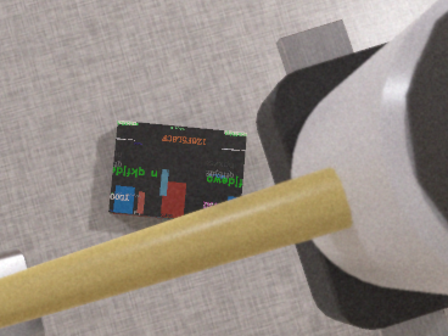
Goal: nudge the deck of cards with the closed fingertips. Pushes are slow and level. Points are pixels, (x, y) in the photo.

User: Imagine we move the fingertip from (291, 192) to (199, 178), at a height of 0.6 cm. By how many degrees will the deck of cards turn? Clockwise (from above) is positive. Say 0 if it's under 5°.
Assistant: 0
